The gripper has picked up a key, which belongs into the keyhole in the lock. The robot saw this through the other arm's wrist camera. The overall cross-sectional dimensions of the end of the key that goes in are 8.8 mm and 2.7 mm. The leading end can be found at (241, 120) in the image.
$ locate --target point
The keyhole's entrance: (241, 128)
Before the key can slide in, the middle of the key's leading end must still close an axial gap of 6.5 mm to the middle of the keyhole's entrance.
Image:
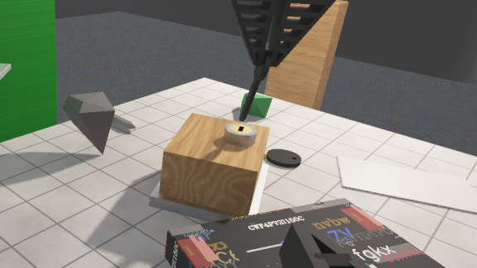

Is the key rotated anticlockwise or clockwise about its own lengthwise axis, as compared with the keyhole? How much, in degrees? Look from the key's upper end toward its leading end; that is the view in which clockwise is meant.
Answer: Unclear from this view: somewhere between 10 degrees anticlockwise and 46 degrees anticlockwise. A closer look or another angle would help.

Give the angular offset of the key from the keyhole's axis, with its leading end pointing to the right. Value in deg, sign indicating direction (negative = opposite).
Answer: -10

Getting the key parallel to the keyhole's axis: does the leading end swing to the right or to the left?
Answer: Right

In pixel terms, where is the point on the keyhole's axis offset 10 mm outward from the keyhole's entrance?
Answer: (243, 115)

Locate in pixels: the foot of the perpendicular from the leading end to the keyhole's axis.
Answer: (242, 120)

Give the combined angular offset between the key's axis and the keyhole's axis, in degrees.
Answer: 10
